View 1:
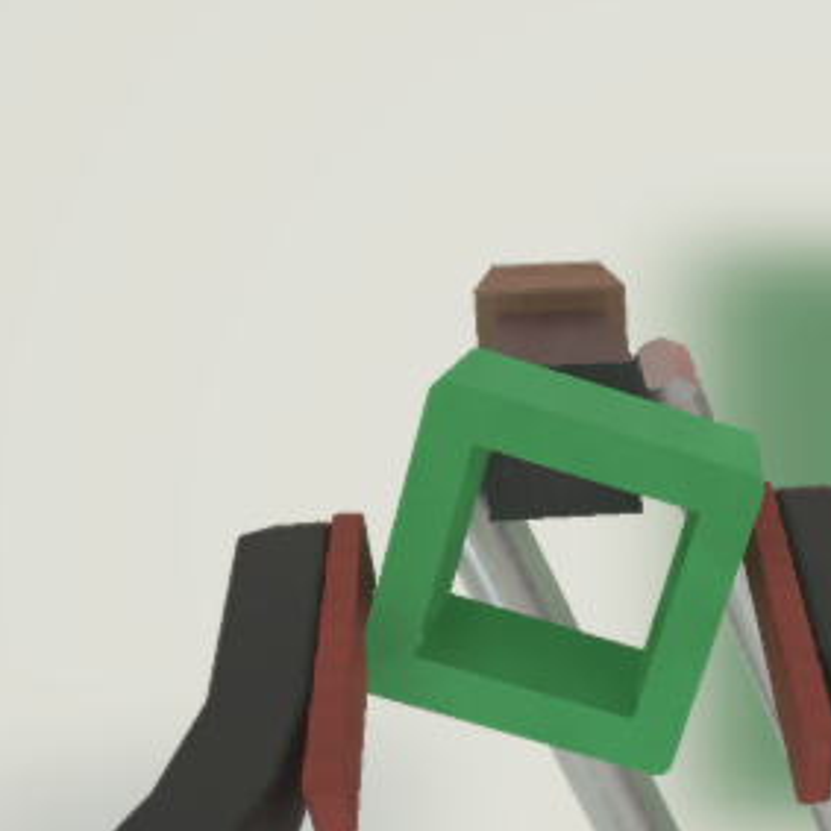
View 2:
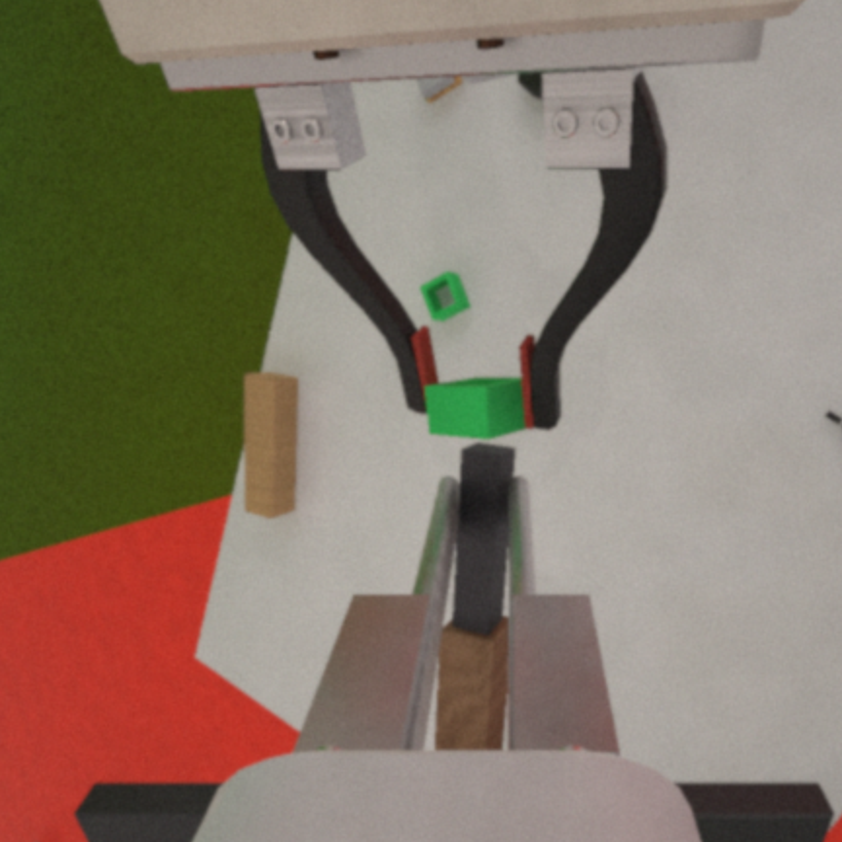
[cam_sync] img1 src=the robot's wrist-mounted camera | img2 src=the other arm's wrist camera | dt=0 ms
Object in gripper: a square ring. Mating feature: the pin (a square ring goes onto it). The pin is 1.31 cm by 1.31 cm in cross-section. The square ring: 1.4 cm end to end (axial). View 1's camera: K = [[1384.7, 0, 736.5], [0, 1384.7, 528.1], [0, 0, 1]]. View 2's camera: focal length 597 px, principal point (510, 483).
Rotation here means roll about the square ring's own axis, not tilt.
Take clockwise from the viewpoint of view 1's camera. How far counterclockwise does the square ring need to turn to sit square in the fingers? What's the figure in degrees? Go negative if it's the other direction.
20
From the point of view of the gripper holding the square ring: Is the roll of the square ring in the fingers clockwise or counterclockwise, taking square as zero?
Clockwise
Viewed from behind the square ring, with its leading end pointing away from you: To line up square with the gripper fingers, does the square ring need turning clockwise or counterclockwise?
Counterclockwise
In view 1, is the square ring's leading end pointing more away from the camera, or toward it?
Away
